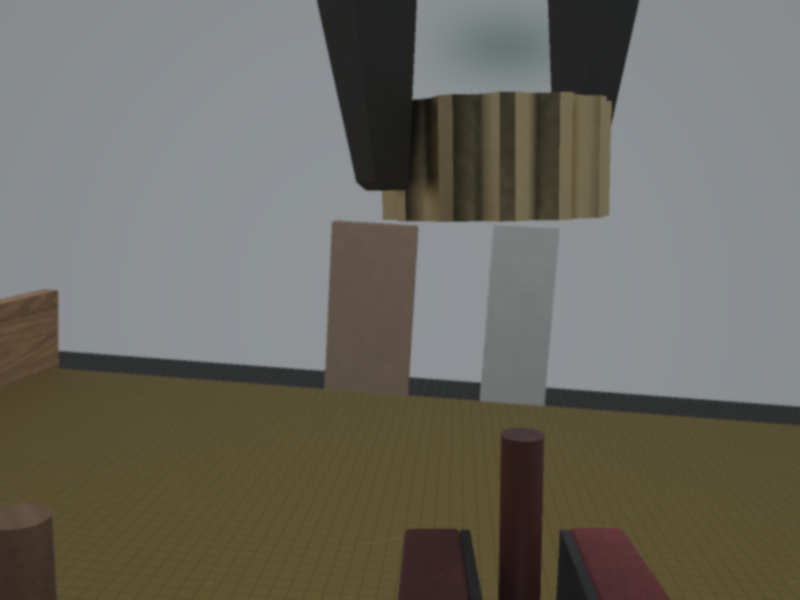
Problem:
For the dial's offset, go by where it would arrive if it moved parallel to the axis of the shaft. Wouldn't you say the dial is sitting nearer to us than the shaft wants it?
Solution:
No
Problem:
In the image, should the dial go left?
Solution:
No
